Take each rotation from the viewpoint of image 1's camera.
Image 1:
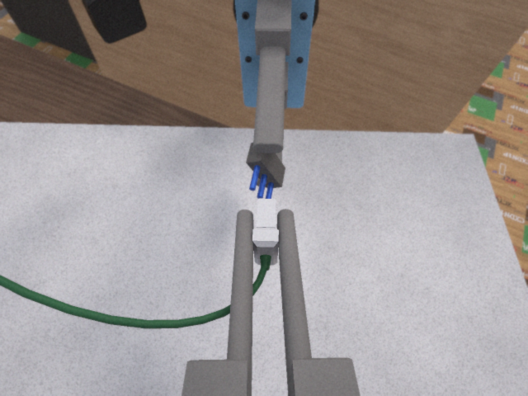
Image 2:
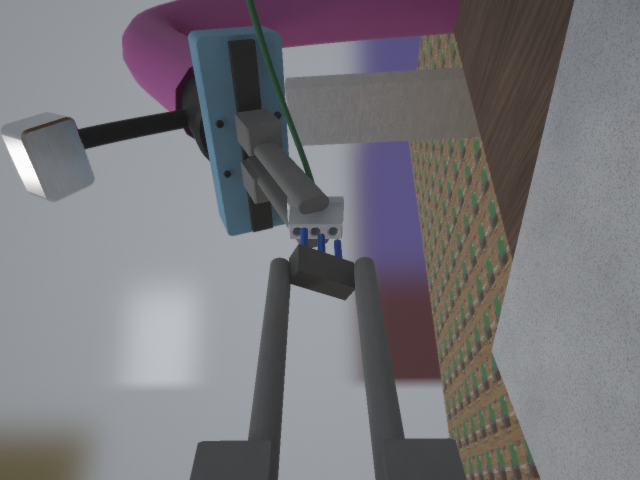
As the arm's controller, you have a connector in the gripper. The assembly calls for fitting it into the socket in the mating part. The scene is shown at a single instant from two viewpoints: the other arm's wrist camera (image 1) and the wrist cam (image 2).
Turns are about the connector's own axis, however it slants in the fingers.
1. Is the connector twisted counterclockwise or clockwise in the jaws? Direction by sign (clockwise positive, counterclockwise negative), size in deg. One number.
-27

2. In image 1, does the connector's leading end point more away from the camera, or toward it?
Toward

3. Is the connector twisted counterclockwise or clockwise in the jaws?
Counterclockwise
